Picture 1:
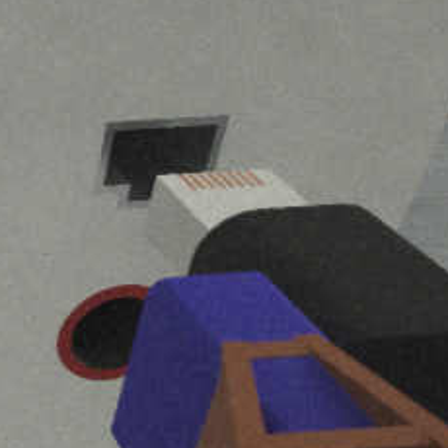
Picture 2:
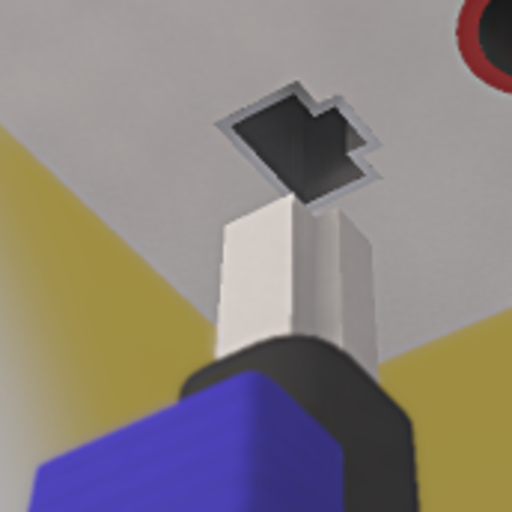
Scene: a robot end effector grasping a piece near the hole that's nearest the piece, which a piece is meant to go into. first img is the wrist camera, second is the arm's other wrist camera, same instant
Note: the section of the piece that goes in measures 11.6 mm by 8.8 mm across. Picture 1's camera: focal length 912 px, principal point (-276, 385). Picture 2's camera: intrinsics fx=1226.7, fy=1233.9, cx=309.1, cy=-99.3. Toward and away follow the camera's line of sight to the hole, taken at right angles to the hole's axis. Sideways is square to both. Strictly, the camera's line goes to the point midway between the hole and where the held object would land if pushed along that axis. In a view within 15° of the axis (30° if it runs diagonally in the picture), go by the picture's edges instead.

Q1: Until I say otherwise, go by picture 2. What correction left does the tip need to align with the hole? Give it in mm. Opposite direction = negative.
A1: 0.0
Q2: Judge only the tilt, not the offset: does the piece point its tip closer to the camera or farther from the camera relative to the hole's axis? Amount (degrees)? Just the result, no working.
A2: 0°
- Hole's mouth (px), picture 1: (159, 155)
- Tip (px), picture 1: (202, 199)
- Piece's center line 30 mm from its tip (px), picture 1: (365, 362)
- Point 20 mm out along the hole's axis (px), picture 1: (239, 236)
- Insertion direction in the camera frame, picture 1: [-0.02, -0.60, 0.80]
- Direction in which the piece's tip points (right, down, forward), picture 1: [-0.02, -0.60, 0.80]
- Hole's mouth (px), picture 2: (299, 150)
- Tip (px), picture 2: (298, 249)
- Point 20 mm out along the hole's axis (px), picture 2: (297, 334)
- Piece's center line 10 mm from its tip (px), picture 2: (298, 351)
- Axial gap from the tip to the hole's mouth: 11.6 mm
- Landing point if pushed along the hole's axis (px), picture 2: (299, 150)
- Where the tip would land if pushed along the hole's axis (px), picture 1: (159, 156)
